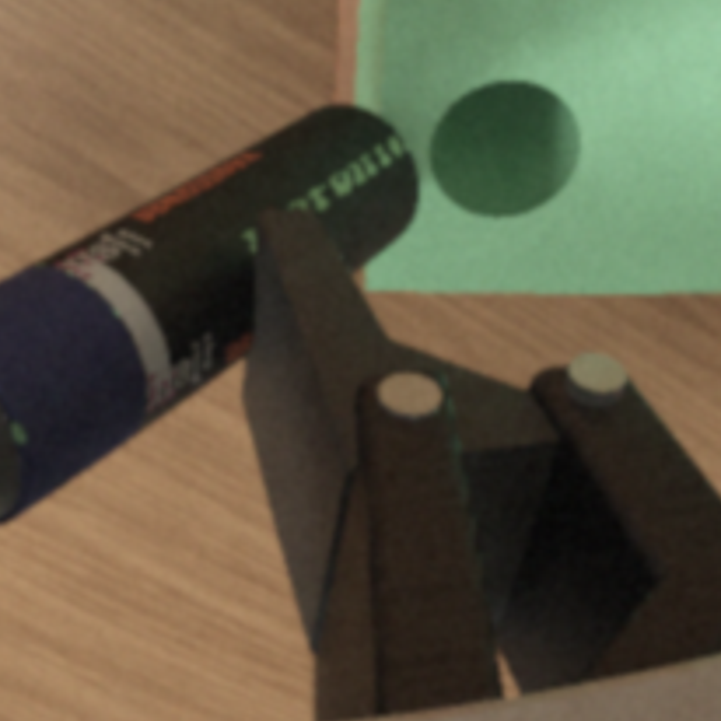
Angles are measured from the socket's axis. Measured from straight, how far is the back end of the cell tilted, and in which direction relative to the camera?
13°, toward the camera
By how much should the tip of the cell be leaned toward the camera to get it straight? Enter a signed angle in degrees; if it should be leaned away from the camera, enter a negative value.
13°
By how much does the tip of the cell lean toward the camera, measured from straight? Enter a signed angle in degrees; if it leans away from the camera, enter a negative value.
-13°
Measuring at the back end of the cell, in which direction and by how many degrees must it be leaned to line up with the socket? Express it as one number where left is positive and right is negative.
-30°
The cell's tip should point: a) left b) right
a
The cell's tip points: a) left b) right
b
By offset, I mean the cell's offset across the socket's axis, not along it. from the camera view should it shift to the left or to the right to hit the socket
to the right
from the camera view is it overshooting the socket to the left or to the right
to the left
